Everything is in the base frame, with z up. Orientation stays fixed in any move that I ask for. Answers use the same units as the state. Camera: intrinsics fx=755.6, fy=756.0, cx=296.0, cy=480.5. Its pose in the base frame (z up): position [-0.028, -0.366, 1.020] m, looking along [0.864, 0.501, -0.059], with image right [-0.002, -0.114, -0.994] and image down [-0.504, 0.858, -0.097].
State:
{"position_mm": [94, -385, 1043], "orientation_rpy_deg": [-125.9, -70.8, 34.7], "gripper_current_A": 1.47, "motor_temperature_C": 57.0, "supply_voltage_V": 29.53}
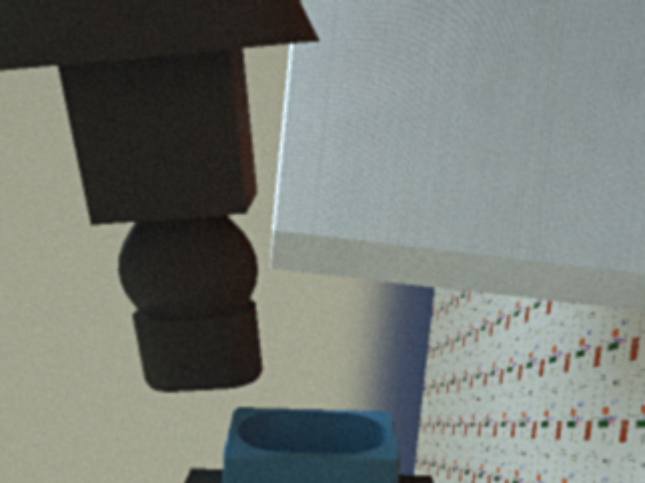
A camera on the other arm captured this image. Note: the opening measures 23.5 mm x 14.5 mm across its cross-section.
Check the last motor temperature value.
57.0 C
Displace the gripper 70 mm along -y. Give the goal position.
[94, -455, 1043]
